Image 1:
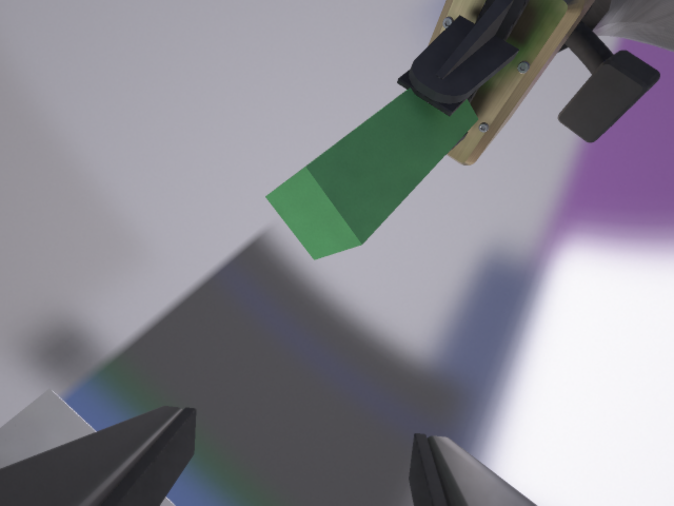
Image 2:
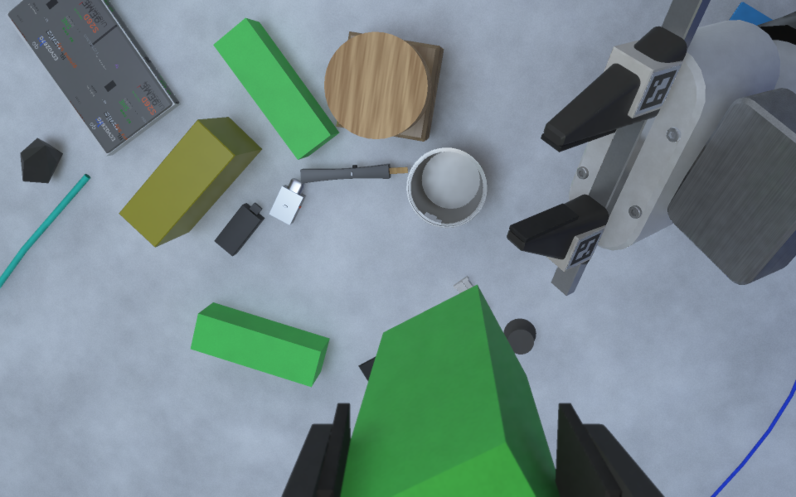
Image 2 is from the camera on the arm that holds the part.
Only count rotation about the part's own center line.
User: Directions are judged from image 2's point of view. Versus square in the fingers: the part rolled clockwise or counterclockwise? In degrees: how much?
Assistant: Counterclockwise, 29°

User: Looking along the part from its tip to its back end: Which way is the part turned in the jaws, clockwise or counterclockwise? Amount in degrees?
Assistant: Clockwise, 29°

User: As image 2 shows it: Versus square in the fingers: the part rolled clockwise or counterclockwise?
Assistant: Counterclockwise

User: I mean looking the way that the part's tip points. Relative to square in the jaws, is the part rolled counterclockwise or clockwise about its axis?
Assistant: Counterclockwise
